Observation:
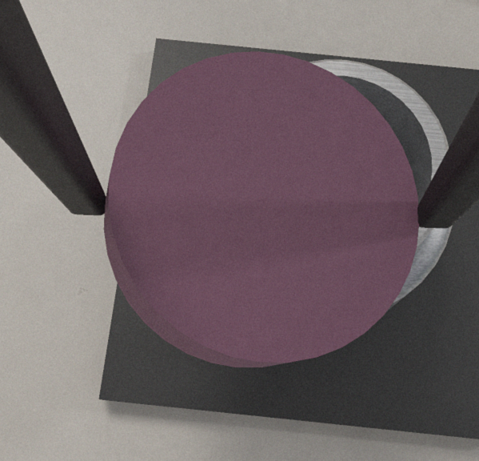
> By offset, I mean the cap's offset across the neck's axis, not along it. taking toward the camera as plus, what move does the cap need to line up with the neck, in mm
-19.5 mm
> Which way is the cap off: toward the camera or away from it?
Toward the camera, 19.5 mm.
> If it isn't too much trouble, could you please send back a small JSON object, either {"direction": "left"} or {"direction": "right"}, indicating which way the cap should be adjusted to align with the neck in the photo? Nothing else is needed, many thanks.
{"direction": "right"}
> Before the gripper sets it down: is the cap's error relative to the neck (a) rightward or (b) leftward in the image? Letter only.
b
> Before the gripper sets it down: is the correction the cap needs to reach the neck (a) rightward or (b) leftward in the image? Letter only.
a
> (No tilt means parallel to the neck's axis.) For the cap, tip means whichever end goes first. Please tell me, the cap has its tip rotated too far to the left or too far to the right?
Too far to the left.
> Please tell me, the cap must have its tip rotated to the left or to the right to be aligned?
To the right.
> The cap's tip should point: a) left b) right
b
